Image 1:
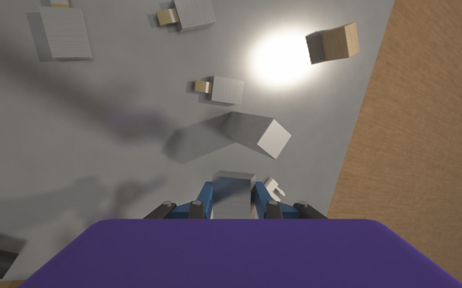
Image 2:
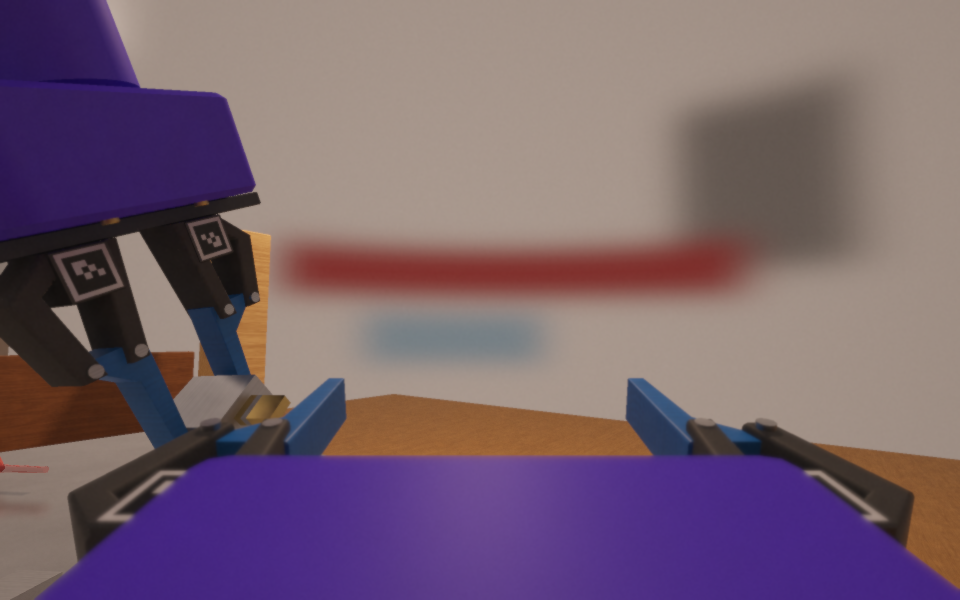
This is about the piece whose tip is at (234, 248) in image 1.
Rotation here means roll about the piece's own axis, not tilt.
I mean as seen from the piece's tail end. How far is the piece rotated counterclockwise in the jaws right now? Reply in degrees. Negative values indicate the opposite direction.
-19

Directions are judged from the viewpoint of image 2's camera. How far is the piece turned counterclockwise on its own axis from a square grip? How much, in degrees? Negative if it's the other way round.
19

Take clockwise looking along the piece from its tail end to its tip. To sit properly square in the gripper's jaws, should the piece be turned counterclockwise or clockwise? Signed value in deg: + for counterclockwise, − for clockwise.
19

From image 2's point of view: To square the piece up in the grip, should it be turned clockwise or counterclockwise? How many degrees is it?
clockwise, 19°
